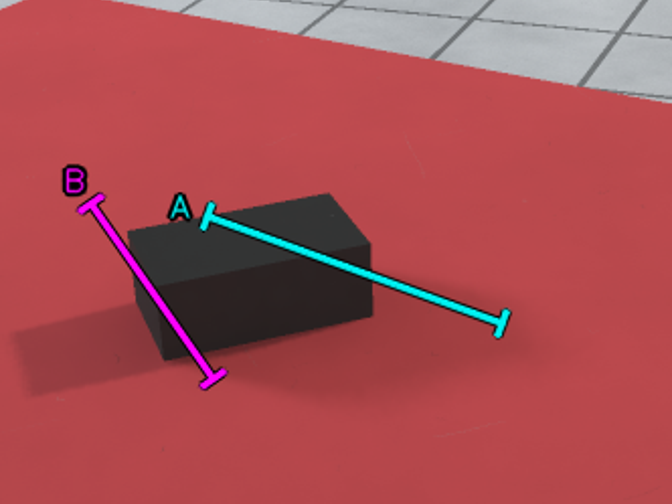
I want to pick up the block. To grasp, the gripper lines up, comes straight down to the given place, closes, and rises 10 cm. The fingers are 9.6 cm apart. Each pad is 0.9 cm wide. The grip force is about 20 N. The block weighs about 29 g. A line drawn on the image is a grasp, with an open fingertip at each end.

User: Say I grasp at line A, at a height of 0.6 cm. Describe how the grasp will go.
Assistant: A finger catches its edge, and pushes it aside.
